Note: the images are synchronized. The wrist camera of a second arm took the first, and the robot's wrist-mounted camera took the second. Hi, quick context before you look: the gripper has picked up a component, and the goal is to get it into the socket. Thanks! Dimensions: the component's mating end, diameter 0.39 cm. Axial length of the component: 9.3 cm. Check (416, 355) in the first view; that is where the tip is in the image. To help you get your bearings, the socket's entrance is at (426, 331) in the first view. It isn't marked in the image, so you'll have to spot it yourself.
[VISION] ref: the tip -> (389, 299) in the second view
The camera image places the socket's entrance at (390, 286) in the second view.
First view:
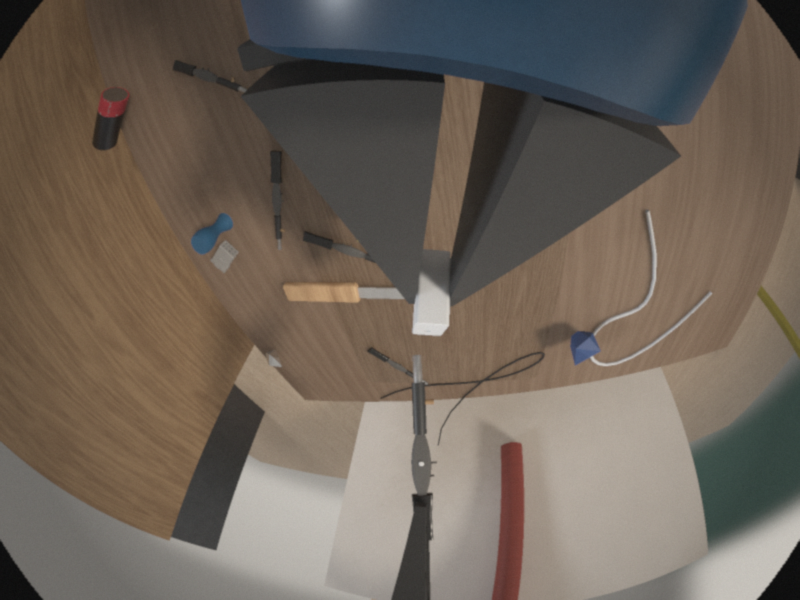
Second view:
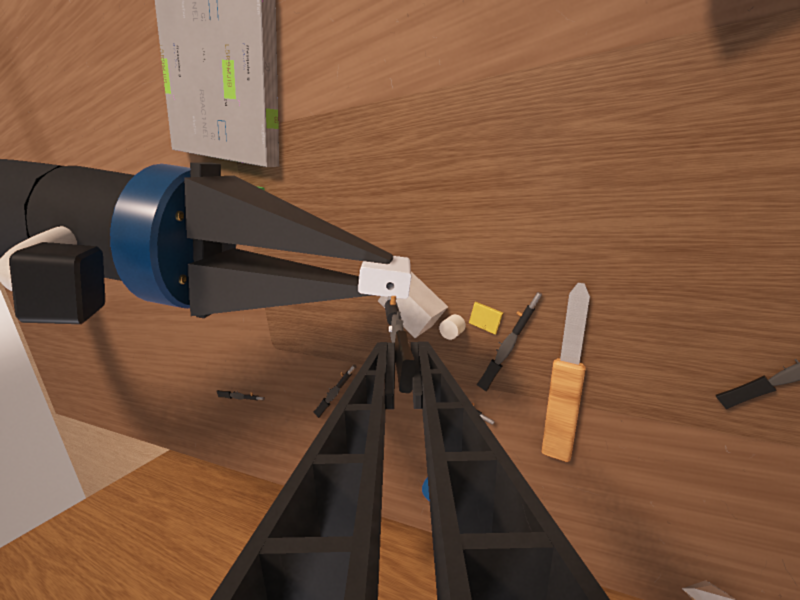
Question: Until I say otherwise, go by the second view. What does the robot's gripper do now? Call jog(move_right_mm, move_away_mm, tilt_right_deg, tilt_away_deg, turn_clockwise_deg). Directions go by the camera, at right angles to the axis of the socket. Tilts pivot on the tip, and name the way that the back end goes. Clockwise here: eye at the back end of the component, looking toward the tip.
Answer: jog(-0.2, -3.4, -4, 6, 0)
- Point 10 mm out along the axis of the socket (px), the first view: (424, 353)
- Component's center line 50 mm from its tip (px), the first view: (421, 463)
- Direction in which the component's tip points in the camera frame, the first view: [-0.04, -0.97, 0.22]
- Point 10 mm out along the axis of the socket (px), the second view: (389, 292)
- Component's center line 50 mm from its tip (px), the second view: (396, 330)
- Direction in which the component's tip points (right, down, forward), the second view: [-0.09, -0.25, 0.97]
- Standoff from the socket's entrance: 11 mm
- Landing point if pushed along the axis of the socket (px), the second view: (390, 292)
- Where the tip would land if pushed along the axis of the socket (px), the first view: (418, 330)
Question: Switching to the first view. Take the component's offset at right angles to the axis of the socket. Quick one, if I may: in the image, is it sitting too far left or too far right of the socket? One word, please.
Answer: left
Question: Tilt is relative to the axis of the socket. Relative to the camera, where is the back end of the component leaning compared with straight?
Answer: Away from the camera
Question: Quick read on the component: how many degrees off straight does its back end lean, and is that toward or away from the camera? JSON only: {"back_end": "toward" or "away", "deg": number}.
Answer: {"back_end": "away", "deg": 4}
